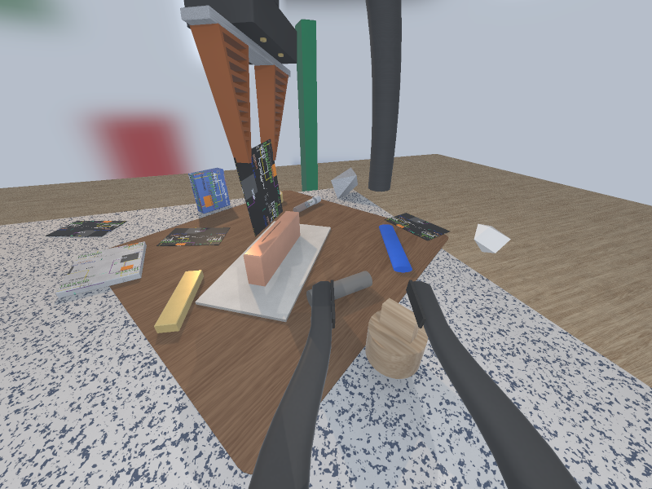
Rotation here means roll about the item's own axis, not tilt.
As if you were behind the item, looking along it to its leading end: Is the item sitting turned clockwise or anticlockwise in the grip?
Clockwise

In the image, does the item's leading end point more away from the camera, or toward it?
Away
